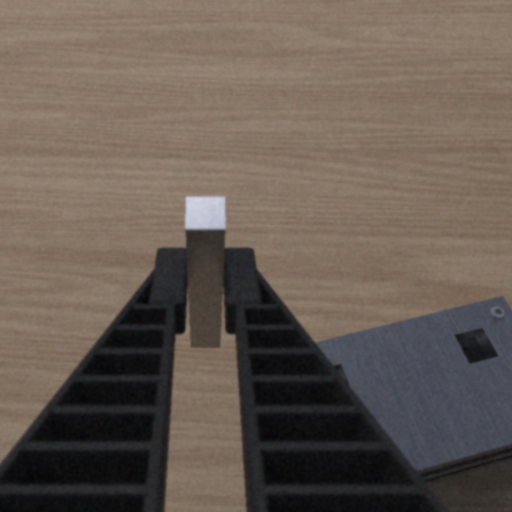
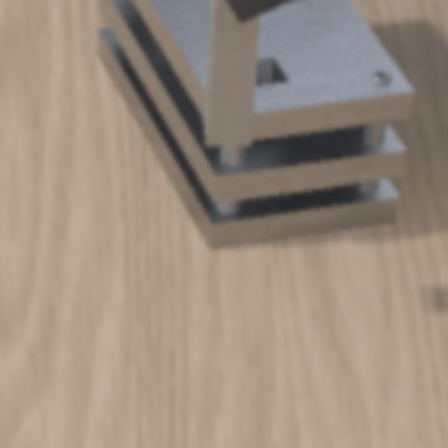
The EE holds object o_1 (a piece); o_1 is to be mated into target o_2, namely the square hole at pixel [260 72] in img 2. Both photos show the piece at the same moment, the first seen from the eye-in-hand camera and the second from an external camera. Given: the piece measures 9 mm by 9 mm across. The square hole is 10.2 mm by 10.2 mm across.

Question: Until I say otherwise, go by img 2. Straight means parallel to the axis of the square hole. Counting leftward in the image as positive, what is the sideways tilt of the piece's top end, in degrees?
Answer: 2°
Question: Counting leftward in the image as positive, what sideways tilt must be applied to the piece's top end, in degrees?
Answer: -2°
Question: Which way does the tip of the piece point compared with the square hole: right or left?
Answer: Right
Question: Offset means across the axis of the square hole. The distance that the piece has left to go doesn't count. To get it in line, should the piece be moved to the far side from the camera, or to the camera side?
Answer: To the far side from the camera, 40.3 mm.
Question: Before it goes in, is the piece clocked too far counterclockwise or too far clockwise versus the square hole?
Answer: clockwise
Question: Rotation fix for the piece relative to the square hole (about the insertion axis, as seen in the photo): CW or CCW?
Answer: CCW
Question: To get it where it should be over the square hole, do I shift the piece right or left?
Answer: right
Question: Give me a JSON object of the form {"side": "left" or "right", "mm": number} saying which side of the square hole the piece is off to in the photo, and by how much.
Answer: {"side": "left", "mm": 5.6}
